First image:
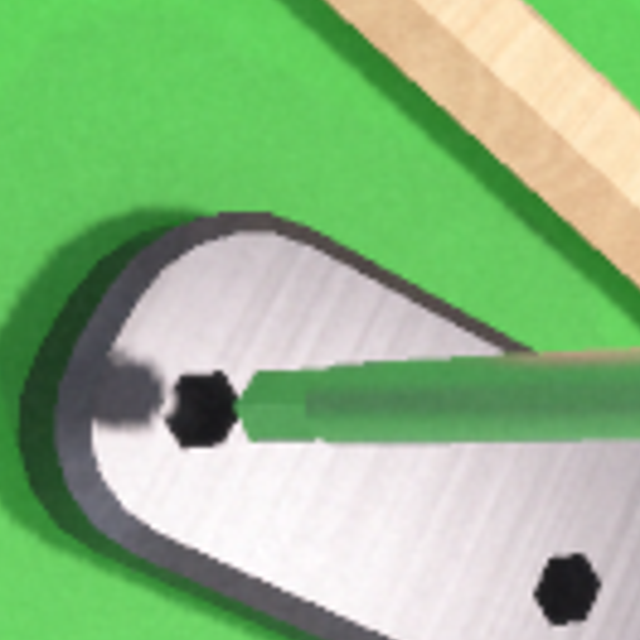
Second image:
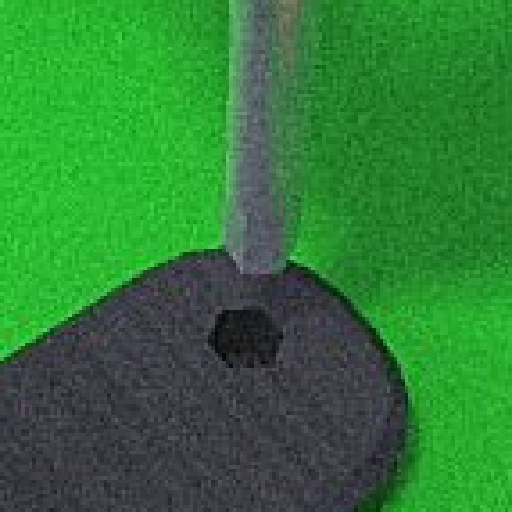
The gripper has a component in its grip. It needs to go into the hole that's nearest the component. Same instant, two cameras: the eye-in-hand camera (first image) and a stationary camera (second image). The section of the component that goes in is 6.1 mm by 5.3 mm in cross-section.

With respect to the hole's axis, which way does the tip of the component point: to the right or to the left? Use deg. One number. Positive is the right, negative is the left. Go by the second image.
3

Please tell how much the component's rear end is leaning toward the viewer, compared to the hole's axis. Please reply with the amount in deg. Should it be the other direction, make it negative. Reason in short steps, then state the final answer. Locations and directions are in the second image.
If it were straight, the component would be seen about 36° from end-on
It's seen about 28° from end-on
Its rear end leans 36 - 28 = 8° toward the viewer, so its tip points away from the viewer
Answer: 8

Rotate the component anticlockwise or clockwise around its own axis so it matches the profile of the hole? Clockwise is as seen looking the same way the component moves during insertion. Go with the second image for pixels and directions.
Anticlockwise
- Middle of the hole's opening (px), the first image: (202,409)
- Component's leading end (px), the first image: (267,407)
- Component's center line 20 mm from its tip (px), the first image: (420,401)
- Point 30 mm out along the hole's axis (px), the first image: (368,400)
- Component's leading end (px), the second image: (260,246)
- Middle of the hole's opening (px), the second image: (245,338)
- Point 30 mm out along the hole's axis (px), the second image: (280,119)
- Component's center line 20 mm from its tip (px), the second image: (268,116)
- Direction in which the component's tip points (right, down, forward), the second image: [0.04, 0.32, 0.95]
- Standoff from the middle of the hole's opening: 13.3 mm
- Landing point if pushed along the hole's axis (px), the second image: (245,335)
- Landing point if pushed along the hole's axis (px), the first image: (199,410)
